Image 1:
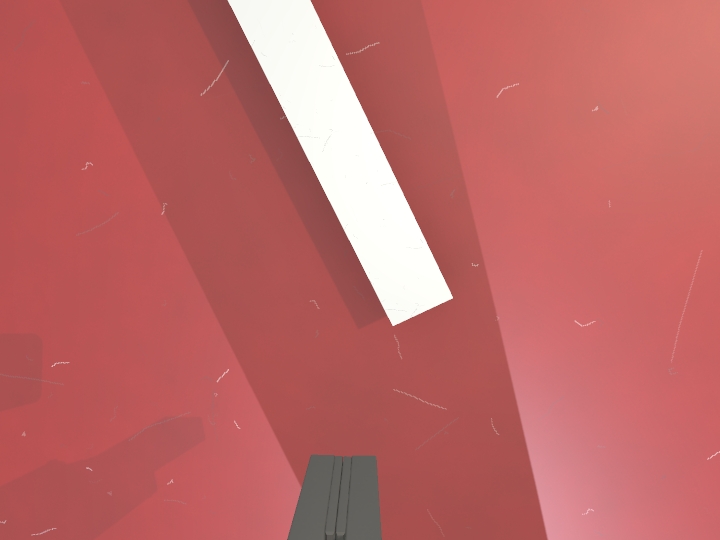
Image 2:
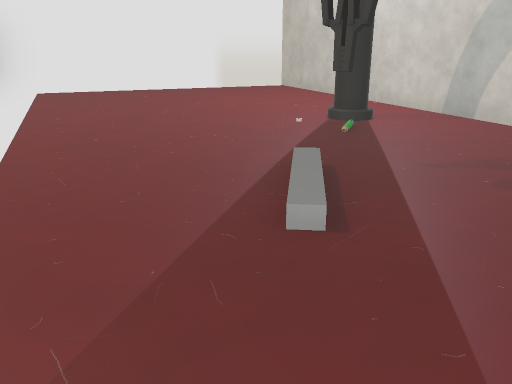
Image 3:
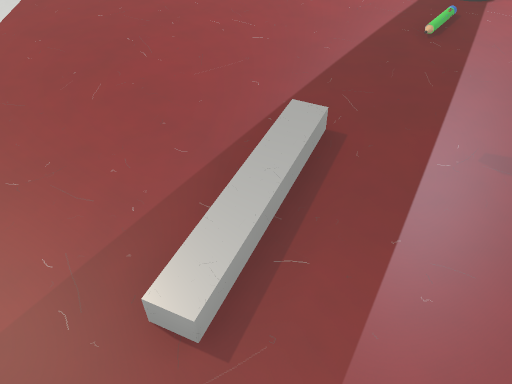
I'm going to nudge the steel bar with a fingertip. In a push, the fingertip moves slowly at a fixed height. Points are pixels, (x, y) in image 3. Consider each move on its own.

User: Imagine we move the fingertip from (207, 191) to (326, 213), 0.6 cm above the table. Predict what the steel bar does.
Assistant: It slides, and turns counterclockwise by about 30° (seen from above).

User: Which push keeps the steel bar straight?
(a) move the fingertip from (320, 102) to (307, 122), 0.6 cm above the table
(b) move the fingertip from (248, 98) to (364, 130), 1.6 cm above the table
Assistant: (a)

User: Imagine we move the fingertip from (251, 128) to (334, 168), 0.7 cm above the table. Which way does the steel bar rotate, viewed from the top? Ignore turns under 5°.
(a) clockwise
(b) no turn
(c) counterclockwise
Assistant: a

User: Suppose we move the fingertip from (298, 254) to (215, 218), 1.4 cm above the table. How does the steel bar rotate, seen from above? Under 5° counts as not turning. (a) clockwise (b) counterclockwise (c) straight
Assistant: a

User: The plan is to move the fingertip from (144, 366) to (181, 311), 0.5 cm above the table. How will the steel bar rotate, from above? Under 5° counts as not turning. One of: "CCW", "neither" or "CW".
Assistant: neither

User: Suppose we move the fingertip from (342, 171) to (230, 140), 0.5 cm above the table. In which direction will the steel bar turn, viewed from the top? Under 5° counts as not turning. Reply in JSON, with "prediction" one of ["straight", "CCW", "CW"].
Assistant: {"prediction": "CCW"}

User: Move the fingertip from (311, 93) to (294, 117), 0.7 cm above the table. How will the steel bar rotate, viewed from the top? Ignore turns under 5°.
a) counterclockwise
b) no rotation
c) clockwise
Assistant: b

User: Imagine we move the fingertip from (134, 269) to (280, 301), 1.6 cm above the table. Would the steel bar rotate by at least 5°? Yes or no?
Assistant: Yes

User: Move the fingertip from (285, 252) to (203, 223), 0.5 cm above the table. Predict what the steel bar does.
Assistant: It slides, and turns clockwise by about 25° (seen from above).

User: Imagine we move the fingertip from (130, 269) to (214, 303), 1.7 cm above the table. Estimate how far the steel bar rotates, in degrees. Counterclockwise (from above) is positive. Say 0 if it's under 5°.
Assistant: 19
